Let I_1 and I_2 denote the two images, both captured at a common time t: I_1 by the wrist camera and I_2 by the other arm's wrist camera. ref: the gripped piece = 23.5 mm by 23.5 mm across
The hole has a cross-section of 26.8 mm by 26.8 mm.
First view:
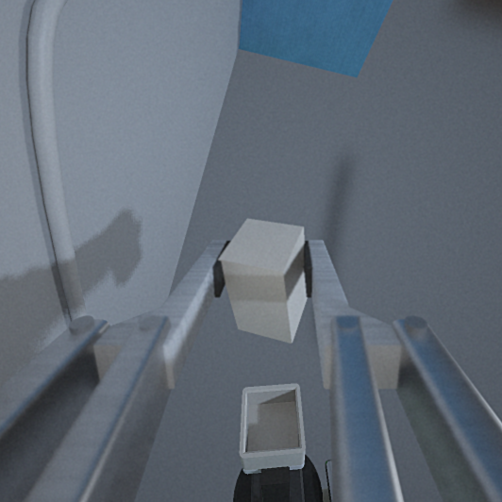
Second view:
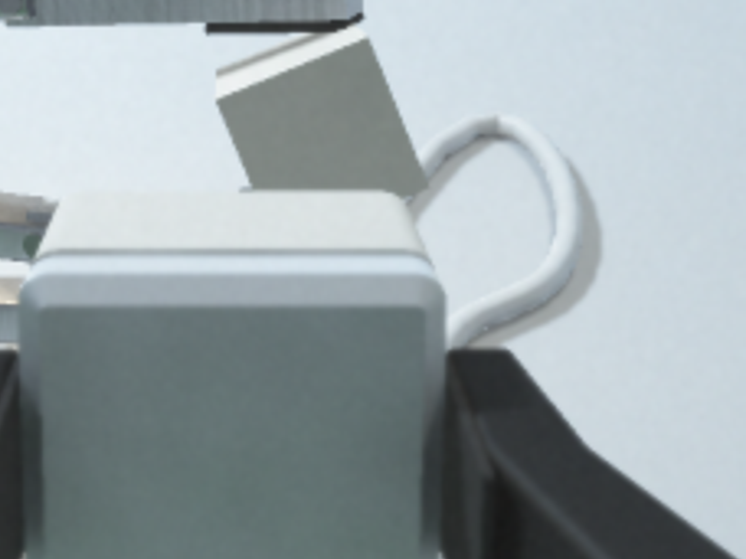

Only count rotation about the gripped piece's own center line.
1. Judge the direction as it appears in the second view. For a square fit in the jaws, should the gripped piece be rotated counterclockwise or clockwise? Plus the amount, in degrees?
Clockwise, 18.1°
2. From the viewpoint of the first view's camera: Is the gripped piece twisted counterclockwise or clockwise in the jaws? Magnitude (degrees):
Clockwise, 18.1°
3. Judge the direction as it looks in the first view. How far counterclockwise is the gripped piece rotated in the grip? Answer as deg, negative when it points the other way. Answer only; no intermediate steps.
-18.1
